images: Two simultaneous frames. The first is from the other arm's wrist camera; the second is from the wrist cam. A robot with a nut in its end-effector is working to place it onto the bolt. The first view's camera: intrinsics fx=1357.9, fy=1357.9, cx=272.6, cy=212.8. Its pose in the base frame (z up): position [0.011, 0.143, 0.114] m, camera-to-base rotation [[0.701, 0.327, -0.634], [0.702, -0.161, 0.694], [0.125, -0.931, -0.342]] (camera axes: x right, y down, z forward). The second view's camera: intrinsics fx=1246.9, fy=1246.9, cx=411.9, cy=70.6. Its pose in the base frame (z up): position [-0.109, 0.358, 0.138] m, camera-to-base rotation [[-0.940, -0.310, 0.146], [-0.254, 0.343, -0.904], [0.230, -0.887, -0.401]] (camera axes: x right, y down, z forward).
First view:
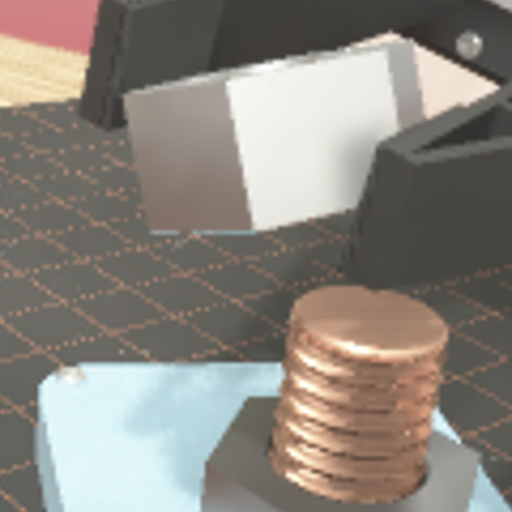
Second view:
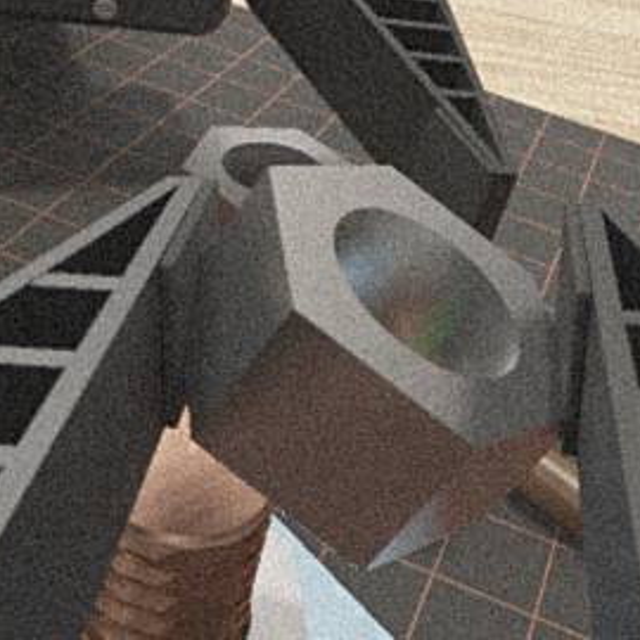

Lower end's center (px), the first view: (296, 202)
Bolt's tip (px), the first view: (371, 316)
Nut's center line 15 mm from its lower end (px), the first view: (274, 82)
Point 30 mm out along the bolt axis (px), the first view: (410, 77)
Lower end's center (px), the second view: (328, 407)
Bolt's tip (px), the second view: (184, 466)
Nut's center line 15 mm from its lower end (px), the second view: (415, 303)
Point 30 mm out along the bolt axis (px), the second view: (236, 214)
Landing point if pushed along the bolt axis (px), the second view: (306, 492)
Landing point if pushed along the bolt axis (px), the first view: (284, 284)
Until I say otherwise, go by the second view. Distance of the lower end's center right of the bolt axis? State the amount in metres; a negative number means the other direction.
0.0125
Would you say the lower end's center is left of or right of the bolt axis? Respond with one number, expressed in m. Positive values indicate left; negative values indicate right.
-0.0125
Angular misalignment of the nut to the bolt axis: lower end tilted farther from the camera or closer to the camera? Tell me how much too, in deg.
Farther, 1 deg
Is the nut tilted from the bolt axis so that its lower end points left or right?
Left
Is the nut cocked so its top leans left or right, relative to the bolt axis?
Right
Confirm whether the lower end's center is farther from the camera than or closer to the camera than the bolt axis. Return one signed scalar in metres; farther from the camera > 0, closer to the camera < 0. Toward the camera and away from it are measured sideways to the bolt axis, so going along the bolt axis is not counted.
0.0000
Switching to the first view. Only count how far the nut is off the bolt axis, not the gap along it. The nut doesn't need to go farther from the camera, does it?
No, it doesn't.
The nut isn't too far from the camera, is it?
Yes, it is.
